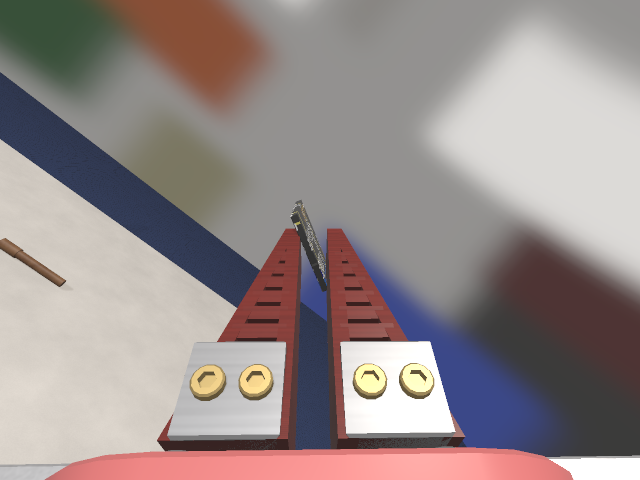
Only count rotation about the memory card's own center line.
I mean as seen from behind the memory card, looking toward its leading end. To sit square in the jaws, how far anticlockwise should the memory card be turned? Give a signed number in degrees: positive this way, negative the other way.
-22

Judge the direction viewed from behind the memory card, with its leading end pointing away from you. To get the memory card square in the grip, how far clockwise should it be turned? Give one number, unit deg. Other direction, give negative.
22

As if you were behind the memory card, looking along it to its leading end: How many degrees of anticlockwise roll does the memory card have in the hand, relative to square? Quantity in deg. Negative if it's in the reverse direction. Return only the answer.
22
